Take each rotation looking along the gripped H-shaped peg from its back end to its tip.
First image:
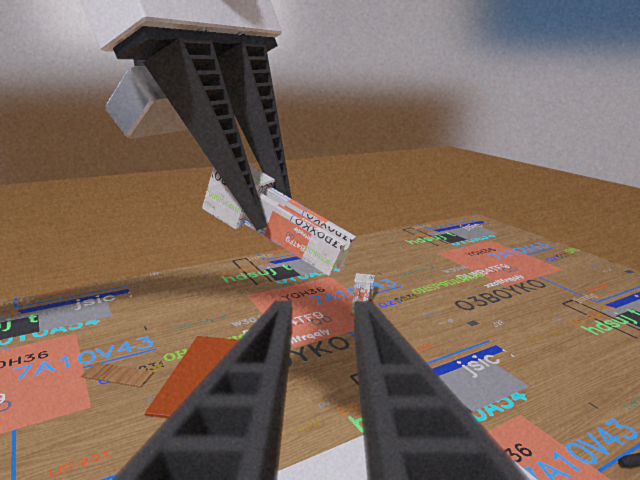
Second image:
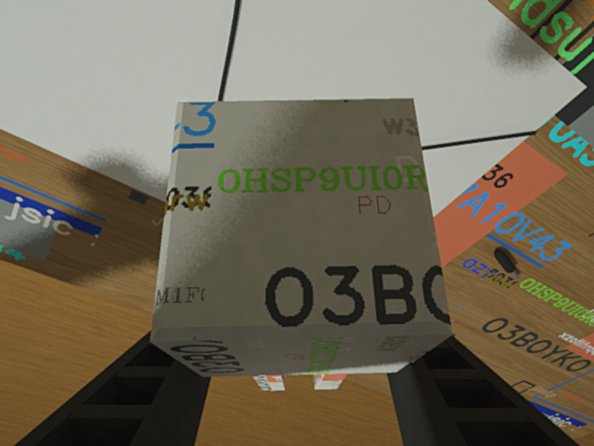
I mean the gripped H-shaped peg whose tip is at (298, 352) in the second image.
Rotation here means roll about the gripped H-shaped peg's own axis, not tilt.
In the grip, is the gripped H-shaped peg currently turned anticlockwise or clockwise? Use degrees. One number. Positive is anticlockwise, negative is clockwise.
1.8
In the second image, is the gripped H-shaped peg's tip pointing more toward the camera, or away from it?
away
